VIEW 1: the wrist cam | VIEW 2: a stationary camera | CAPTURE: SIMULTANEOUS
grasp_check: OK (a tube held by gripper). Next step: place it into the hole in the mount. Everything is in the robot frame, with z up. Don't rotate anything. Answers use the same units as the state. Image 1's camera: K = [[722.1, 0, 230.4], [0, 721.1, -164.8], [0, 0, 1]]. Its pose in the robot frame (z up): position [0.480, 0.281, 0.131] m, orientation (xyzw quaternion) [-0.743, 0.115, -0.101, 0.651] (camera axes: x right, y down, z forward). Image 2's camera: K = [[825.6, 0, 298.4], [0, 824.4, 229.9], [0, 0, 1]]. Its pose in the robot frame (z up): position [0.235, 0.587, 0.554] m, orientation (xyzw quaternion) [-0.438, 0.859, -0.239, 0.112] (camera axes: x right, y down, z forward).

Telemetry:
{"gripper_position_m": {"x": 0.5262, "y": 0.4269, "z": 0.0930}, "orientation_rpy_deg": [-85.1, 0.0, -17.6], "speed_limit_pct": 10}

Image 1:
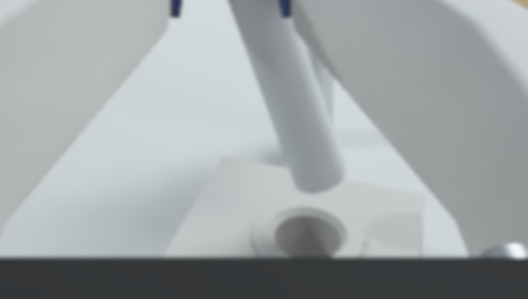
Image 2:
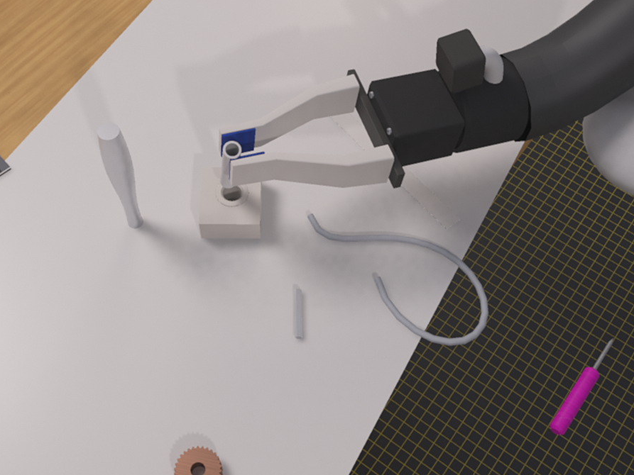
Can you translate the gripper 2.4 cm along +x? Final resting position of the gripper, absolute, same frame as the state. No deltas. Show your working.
Now at {"x": 0.5262, "y": 0.4269, "z": 0.0930}
Move by {"x": 0.0240, "y": 0.0000, "z": 0.0000}
x: 0.5262 + 0.0240 = 0.5502
y: 0.4269 + 0.0000 = 0.4269
z: 0.0930 + 0.0000 = 0.0930
Answer: {"x": 0.5502, "y": 0.4269, "z": 0.0930}

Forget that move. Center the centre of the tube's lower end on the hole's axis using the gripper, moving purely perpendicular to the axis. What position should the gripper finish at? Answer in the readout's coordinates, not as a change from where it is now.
{"x": 0.5230, "y": 0.4262, "z": 0.0930}
